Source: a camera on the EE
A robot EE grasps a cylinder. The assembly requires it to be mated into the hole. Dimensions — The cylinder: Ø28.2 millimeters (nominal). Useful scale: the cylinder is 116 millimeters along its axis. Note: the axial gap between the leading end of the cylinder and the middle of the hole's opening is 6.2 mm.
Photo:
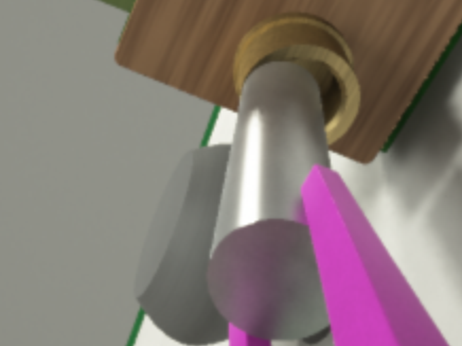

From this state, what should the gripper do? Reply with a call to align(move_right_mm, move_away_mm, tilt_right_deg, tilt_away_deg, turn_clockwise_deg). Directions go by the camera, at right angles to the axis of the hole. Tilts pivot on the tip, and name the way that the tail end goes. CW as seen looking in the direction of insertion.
align(6.6, 5.1, 3, 8, 0)

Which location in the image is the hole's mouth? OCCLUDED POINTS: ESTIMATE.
[299, 100]

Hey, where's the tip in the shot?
[280, 98]

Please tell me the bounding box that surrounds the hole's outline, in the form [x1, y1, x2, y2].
[257, 61, 341, 137]

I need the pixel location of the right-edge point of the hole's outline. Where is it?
[341, 92]

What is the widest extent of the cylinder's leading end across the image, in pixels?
79

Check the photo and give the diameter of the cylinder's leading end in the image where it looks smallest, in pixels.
74

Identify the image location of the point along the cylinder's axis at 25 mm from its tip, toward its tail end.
[279, 123]

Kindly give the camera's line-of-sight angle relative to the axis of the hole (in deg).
26

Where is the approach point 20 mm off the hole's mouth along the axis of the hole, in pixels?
[305, 125]

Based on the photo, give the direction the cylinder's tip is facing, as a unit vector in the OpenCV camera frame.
[0.14, -0.31, 0.94]

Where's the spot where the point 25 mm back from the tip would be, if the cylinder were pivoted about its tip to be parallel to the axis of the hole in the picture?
[285, 131]

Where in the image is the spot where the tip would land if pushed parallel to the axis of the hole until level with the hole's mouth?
[279, 91]

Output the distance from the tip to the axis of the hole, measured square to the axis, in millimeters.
8
